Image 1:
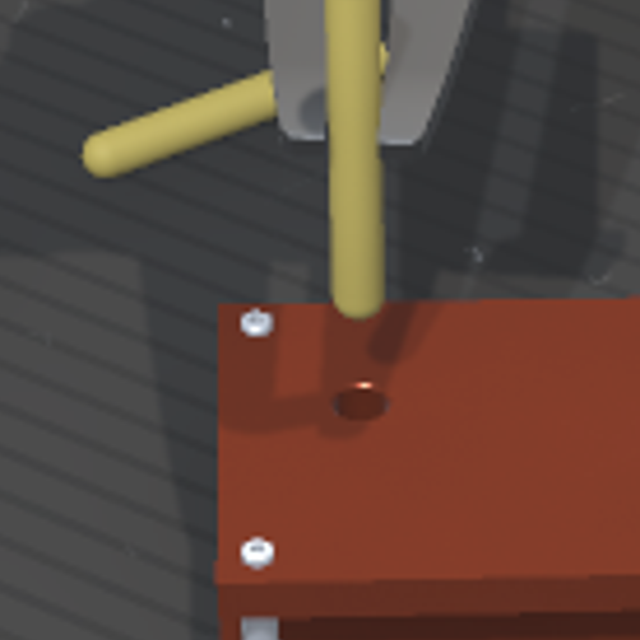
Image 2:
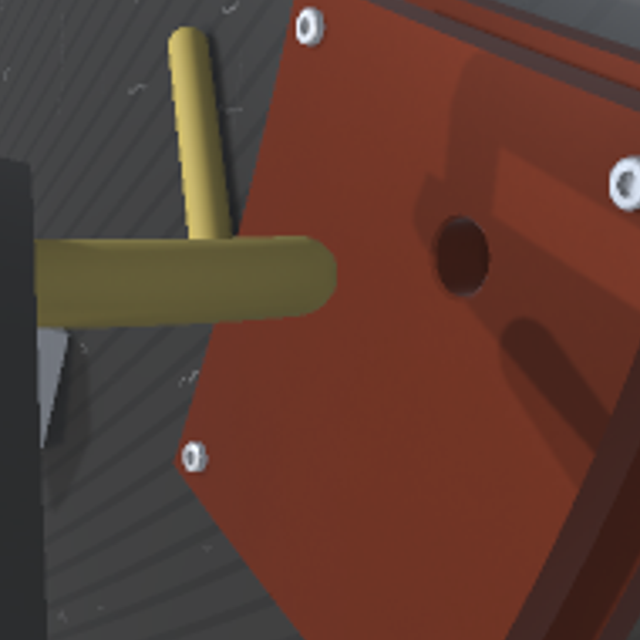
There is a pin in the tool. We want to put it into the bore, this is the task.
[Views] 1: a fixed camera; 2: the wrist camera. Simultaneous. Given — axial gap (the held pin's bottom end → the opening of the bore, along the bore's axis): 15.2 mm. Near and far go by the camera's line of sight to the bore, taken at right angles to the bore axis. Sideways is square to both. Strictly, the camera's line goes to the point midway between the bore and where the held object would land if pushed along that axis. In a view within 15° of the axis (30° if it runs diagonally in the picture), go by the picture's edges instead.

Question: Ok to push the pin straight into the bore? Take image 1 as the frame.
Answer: Yes. It's lined up and straight, so slide it straight in.
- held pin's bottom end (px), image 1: [359, 314]
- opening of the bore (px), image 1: [360, 401]
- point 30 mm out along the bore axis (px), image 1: [357, 227]
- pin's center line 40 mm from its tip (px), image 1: [354, 71]
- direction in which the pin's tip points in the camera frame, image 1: [-0.05, 0.75, 0.66]
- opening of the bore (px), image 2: [458, 258]
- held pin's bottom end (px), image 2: [329, 273]
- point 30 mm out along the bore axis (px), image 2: [176, 281]
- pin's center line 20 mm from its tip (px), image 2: [118, 283]
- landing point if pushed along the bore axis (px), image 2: [459, 258]
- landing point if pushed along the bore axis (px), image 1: [360, 401]
